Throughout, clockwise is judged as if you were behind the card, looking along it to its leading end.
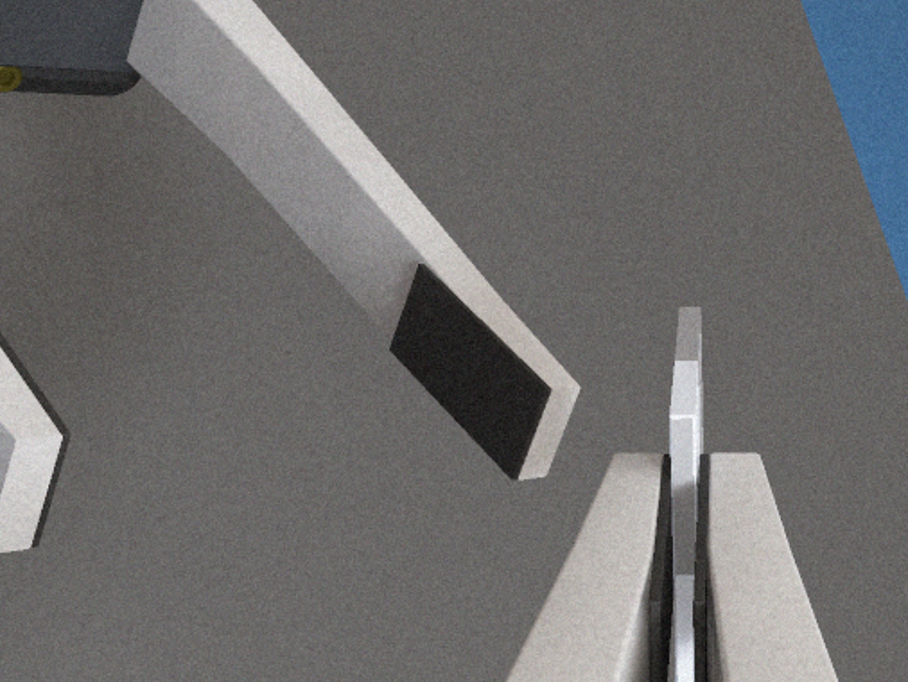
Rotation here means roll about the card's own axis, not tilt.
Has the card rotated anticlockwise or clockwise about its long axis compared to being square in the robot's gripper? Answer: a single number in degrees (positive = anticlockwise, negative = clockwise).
+1
